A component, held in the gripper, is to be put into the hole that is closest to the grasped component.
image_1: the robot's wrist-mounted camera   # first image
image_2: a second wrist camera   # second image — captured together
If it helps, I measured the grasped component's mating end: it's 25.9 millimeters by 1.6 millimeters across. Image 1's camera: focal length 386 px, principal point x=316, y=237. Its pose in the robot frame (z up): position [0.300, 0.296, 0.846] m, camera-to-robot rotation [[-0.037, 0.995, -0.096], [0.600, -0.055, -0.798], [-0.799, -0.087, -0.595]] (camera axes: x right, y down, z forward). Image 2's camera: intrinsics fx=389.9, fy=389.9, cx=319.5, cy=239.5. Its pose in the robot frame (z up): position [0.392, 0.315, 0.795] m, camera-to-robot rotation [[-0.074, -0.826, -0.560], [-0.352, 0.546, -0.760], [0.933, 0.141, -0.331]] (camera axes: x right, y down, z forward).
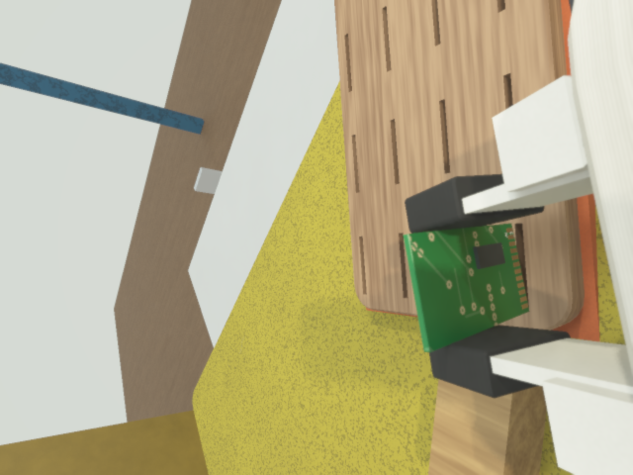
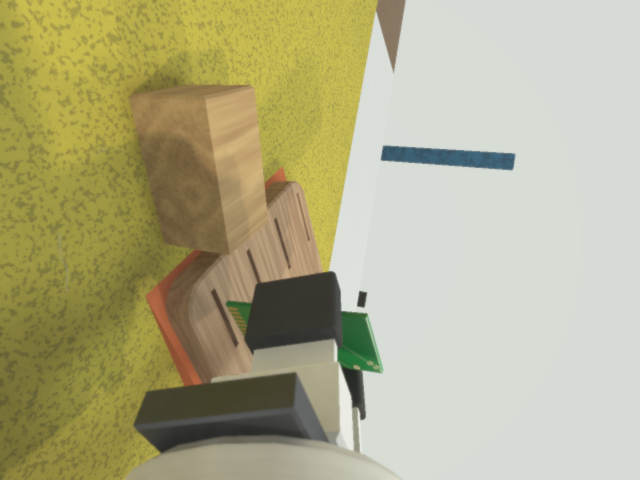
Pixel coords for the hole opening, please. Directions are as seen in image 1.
x=521, y=266

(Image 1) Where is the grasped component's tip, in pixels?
x=518, y=267

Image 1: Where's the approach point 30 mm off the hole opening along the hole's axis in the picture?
x=467, y=276

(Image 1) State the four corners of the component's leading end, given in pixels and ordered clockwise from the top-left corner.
x=506, y=224, x=511, y=223, x=529, y=311, x=524, y=311

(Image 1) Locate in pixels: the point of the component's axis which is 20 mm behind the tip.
x=481, y=276

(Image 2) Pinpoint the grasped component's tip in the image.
x=241, y=328

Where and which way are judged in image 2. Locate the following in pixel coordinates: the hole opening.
x=225, y=319

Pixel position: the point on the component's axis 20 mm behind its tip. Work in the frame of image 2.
x=293, y=334

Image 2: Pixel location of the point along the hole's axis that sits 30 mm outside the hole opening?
x=302, y=329

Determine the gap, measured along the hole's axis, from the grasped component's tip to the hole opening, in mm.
8.0

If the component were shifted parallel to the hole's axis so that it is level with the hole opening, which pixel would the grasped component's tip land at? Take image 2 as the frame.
x=221, y=325

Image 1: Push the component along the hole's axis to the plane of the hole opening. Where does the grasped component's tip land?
x=530, y=264

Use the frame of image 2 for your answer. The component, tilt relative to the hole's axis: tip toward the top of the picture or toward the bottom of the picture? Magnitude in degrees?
1.0° down

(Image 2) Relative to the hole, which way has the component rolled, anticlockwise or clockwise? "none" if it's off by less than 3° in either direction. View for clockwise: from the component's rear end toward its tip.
Anticlockwise

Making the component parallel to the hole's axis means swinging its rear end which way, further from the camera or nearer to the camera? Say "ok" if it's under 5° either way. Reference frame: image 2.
ok

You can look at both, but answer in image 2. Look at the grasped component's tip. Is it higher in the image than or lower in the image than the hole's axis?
Lower

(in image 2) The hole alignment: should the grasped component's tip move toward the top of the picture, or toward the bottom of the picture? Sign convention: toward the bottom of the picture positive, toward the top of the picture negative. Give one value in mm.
-2.3

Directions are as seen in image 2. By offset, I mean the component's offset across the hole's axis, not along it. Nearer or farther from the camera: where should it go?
farther

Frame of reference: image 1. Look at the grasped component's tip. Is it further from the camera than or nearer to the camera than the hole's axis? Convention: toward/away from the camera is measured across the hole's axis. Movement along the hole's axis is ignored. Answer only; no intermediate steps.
Nearer
